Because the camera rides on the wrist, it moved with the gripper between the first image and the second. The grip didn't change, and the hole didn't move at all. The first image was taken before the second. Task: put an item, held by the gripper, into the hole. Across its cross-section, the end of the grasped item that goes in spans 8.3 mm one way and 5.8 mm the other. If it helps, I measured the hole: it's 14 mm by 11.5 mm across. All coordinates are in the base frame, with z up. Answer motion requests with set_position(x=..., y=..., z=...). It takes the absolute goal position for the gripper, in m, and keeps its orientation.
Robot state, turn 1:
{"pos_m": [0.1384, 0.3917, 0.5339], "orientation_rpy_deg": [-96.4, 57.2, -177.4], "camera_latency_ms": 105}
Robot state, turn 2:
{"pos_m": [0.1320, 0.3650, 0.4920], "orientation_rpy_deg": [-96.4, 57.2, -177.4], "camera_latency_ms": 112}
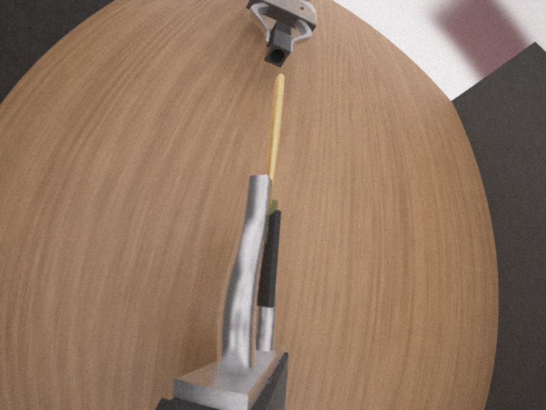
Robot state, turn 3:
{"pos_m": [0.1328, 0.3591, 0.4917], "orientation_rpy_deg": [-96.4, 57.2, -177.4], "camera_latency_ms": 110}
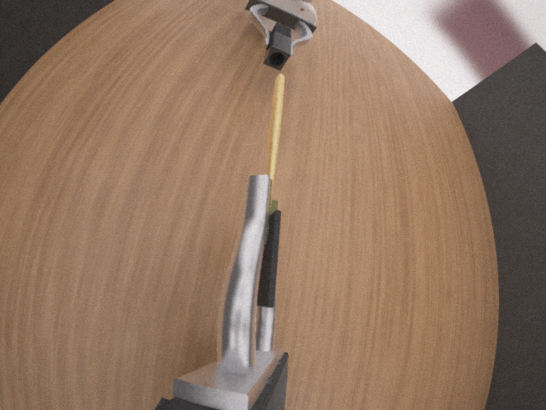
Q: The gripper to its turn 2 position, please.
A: set_position(x=0.1320, y=0.3650, z=0.4920)
